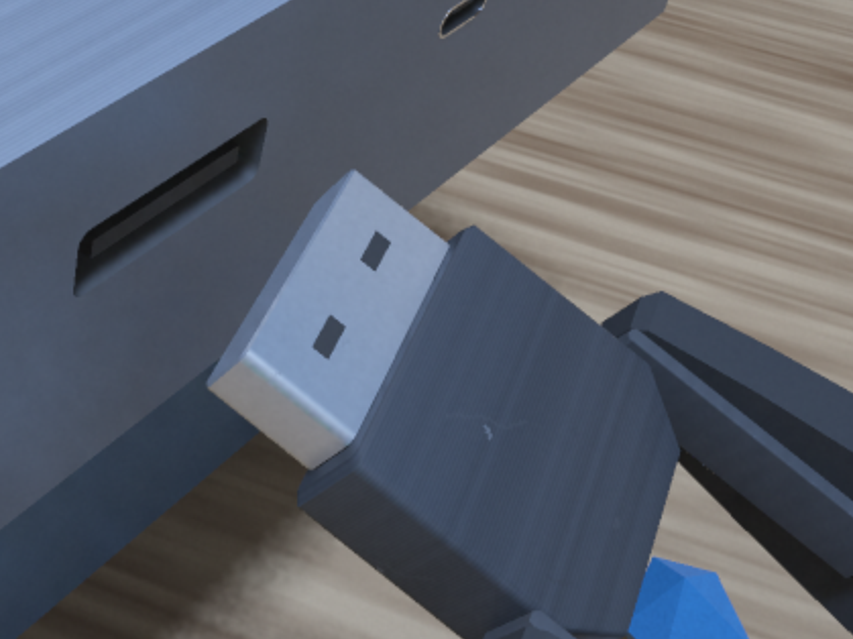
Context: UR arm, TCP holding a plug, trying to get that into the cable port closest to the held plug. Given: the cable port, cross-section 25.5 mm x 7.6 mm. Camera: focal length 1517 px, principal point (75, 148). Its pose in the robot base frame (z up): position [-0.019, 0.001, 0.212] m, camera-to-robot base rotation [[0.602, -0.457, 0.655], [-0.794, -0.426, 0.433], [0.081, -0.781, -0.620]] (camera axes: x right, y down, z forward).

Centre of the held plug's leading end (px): (281, 271)
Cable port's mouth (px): (174, 204)
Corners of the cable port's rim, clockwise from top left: (79, 236), (269, 113), (257, 176), (71, 302)
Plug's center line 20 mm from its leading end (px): (468, 421)
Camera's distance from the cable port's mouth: 13.4 cm
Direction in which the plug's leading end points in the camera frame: [-0.78, -0.62, 0.01]
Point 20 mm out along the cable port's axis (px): (361, 325)
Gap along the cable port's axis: 11.9 mm
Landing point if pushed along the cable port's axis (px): (174, 202)
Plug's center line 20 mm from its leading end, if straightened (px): (487, 405)

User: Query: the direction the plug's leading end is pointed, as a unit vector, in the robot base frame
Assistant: [-0.18, 0.89, 0.42]

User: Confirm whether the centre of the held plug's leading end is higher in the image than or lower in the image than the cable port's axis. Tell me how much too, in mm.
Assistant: 0.1 mm higher

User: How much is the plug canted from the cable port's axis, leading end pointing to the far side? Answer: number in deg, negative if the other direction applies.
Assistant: -29.8

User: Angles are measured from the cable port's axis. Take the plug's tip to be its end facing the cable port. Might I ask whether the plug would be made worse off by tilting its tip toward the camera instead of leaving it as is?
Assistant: Yes

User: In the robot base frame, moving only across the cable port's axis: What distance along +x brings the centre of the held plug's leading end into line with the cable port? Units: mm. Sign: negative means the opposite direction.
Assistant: +0.1

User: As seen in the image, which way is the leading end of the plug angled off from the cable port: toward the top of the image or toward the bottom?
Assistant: top

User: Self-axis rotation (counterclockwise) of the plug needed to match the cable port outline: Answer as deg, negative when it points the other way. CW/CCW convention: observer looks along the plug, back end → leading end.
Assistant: -1.4

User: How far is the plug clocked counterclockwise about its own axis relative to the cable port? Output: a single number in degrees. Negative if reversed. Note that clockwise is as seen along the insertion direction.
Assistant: +1.4
